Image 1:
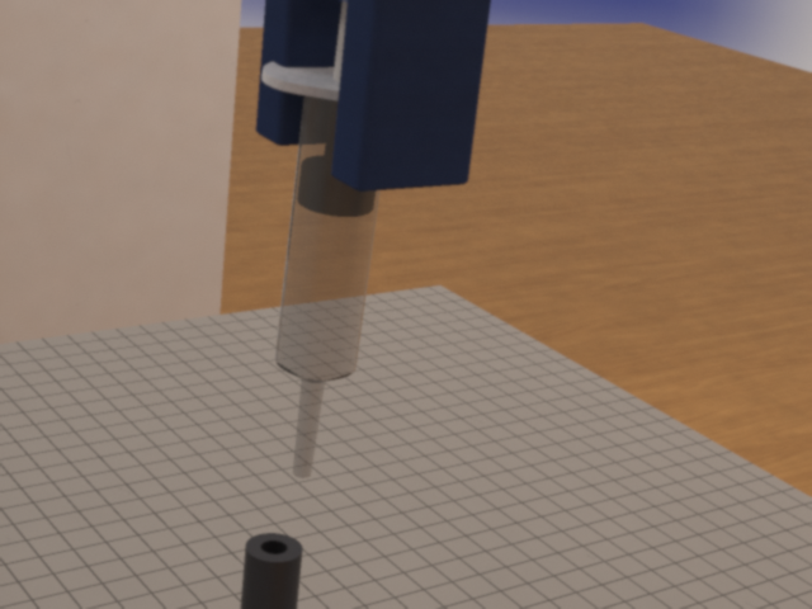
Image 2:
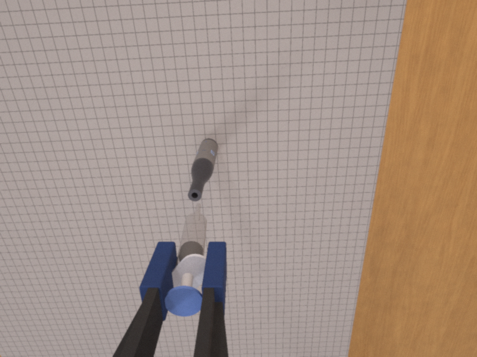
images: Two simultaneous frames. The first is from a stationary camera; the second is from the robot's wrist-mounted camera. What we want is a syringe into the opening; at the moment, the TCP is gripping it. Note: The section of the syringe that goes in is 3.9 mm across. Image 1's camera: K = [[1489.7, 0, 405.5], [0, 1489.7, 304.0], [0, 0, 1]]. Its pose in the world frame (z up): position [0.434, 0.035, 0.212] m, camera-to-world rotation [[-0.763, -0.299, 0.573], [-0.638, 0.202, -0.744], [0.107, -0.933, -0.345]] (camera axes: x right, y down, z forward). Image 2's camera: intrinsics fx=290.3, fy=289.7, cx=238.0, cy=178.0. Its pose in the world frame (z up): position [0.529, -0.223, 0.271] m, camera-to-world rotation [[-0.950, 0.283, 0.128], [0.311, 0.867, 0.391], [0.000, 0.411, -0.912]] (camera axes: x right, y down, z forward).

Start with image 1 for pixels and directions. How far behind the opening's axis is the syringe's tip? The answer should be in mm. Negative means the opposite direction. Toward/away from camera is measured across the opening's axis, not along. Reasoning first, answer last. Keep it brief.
Image 1: leading end at (301, 473), opening at (274, 547)
Image 2: leading end at (198, 205), opening at (194, 195)
Let g be the gap along the axis, d the offset away from image 1's camera, and s the offset to the right in image 1
s ≈ 3.7 mm
In image 1 it looks 12.8 mm out along the axis: 0.87 g + 0.5 d = 12.8
In image 2 it looks 4.3 mm across the axis (right is positive): -0.98 d + 0.21 s = 4.3
Solving: g = 16.8 mm, d = -3.6 mm
Answer: -3.6

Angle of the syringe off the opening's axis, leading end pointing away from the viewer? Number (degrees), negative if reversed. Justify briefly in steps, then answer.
If it were straight, the syringe would be seen about 63° from end-on
It's seen about 60° from end-on
Its back end leans 63 - 60 = 3° toward the viewer, so its leading end points away from the viewer
Answer: 3

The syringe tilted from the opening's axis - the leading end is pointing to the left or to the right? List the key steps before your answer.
Leading end at (301, 473)
50 mm back along its center line: (335, 200)
If it were straight, that would be at (327, 194)
The difference has a component of 8.6 px to the right
At about 6.27 px/mm, that's 8.6 / 6.27 = 1.4 mm
Its back end leans asin(1.4 / 50) = 2° that way, so its leading end points to the left
Answer: Left
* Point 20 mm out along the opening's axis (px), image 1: (282, 446)
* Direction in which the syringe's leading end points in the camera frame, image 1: [-0.14, 0.91, 0.38]
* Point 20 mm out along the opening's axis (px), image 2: (190, 209)
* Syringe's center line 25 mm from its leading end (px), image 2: (195, 225)
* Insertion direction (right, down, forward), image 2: [0.00, -0.41, 0.91]
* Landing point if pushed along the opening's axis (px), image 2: (201, 193)
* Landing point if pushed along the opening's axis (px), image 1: (293, 559)

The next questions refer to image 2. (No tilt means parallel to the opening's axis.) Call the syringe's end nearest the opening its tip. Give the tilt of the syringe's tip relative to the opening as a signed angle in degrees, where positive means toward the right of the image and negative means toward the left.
-3°

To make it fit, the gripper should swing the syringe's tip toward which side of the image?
Right

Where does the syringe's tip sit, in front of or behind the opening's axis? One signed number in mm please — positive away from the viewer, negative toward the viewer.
-2.7

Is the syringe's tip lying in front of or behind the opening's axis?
In front
